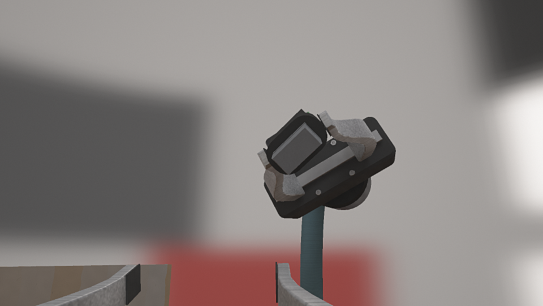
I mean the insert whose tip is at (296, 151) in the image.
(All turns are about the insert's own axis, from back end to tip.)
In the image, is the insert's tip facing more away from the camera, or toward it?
Toward

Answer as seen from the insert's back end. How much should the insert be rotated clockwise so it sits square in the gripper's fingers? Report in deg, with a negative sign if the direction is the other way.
-12

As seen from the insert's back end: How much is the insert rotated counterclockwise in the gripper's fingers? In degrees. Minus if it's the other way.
-12
